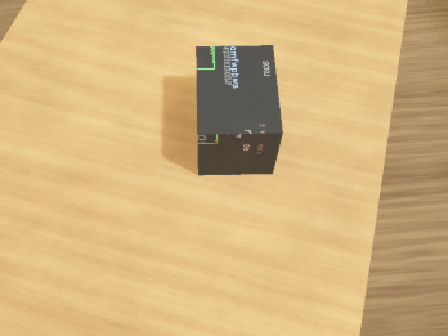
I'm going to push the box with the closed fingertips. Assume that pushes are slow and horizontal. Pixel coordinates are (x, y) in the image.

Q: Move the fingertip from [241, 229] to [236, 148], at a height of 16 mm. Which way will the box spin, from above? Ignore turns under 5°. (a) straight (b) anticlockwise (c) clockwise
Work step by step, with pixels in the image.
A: In the image, it goes mostly up.
The center of mass is at [235, 111]. Projected to the push's height, it's at [234, 117].
The push's line passes through the center of mass.
Pushing up, through the center of mass, slides it with almost no turn.
Answer: a
